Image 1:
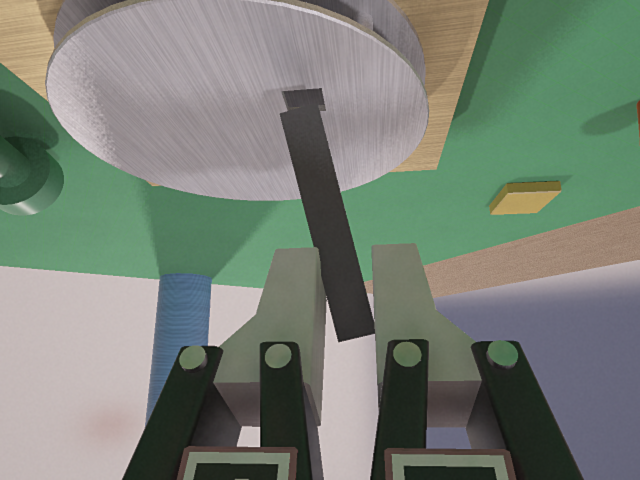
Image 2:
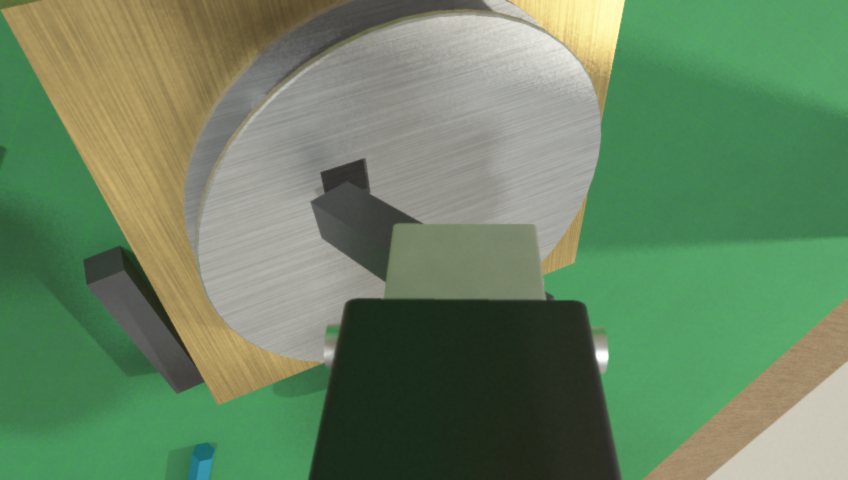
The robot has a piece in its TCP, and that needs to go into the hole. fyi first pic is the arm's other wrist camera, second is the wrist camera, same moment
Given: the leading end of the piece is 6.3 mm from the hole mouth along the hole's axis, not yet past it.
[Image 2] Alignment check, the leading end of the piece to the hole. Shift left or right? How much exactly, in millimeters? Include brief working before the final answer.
Tip at (334, 209), hole at (346, 182)
Gap along the axis ≈ 6.3 mm
Pushed straight in, it lands at (324, 190)
Its miss has a component of 23.0 px left
Scale that way ≈ 4.86 px/mm
Offset = 23.0 / 4.86 = 4.7 mm
Final answer: Right, 4.7 mm
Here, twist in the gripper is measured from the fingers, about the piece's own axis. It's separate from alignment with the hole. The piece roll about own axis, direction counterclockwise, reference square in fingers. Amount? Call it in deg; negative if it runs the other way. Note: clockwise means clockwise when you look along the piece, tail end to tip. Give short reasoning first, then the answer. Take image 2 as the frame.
Across its tip, its midline runs from (315, 220) to (352, 199)
Square in the fingers, that would run from (316, 220) to (352, 199)
So it's rolled about 2° clockwise
Final answer: -2
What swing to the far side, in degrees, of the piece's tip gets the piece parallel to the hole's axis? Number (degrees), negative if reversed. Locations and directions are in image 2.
-8
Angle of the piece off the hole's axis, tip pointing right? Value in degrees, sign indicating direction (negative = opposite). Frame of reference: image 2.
-19
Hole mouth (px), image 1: (304, 101)
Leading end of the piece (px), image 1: (300, 113)
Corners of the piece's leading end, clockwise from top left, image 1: (279, 113), (317, 102), (320, 113), (285, 123)
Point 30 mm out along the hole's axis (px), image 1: (304, 216)
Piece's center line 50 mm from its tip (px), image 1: (354, 321)
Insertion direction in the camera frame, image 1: [-0.01, -0.96, 0.28]
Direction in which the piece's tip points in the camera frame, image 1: [-0.25, -0.97, 0.01]
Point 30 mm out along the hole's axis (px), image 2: (403, 283)
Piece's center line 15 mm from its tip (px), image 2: (379, 237)
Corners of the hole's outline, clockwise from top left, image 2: (320, 172), (365, 157), (370, 192), (327, 207)
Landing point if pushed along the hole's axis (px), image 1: (300, 89)
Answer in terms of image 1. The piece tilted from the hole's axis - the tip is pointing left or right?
Left
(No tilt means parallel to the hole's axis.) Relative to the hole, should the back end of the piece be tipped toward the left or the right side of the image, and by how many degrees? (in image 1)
Toward the left side, 14 degrees
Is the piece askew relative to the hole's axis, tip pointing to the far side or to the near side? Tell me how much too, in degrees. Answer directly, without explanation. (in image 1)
Near side, 15°
